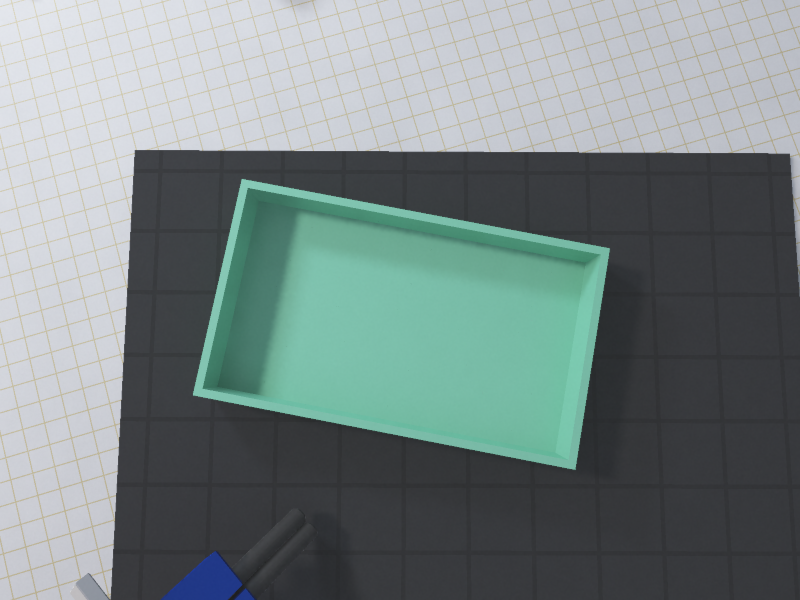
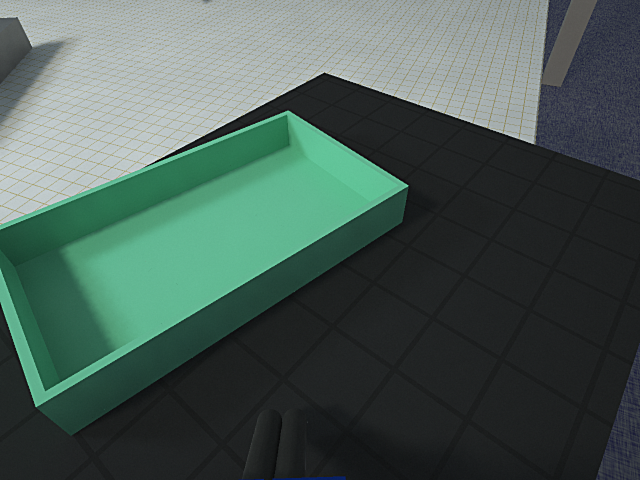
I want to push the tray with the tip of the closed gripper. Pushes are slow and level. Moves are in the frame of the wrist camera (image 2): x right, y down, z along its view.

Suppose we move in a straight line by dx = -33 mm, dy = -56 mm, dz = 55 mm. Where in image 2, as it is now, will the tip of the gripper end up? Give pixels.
[228, 262]

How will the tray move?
It slides along with almost no turn.

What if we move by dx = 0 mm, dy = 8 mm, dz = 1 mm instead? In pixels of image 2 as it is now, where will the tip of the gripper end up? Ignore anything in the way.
[283, 440]

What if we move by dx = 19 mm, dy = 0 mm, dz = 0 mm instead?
[333, 419]
